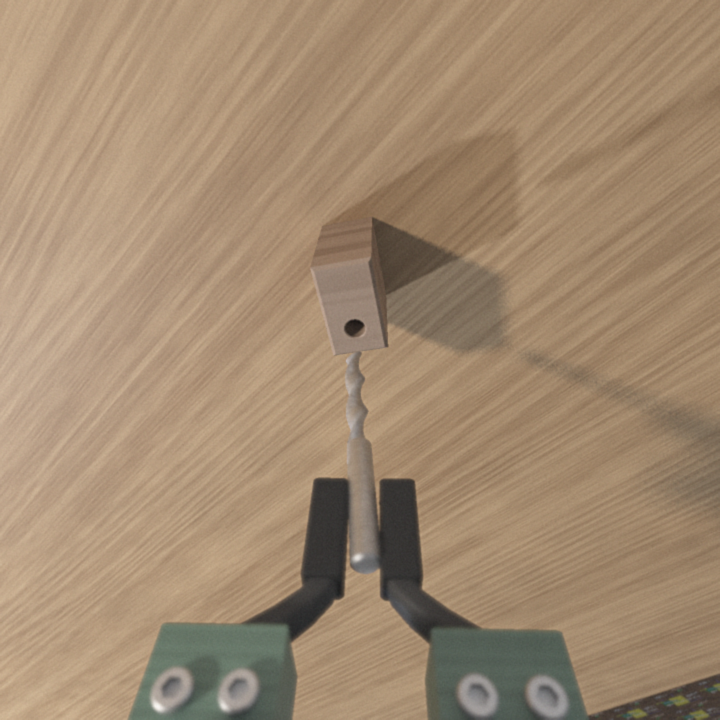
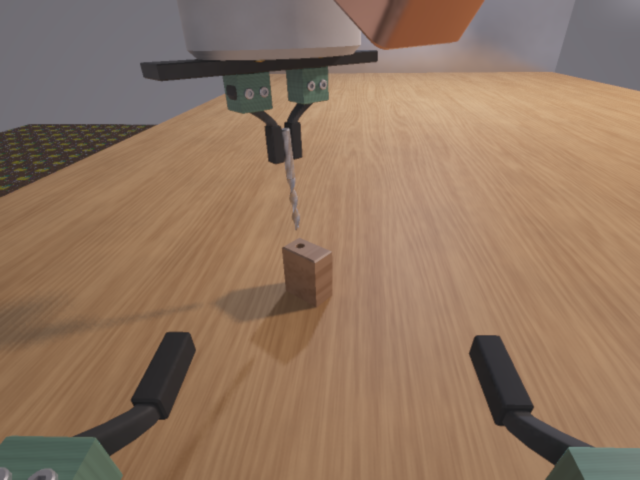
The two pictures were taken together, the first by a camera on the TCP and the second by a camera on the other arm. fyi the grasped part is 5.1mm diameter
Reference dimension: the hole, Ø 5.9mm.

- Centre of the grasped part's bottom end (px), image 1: (353, 357)
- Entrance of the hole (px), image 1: (355, 328)
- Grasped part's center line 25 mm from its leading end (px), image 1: (357, 416)
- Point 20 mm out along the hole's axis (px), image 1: (352, 368)
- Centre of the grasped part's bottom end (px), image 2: (297, 228)
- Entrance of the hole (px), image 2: (299, 245)
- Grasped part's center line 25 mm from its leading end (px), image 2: (292, 192)
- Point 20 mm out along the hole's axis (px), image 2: (298, 218)
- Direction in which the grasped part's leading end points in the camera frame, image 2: [0.06, 0.82, 0.57]
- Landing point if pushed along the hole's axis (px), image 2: (298, 244)
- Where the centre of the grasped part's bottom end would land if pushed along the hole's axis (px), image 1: (355, 334)
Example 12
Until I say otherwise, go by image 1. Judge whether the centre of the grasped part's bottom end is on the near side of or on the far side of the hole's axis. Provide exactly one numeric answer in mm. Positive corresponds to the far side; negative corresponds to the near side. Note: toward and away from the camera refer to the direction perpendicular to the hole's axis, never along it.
1.9
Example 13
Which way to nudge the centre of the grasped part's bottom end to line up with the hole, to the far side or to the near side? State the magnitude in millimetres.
1.9 mm to the near side
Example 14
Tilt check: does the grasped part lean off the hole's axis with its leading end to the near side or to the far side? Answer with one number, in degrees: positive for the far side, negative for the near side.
1
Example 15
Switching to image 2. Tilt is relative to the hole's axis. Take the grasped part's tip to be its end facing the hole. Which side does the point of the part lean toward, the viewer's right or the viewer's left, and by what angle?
The viewer's right, 3°
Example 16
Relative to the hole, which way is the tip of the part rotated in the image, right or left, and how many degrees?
Right, 3 degrees
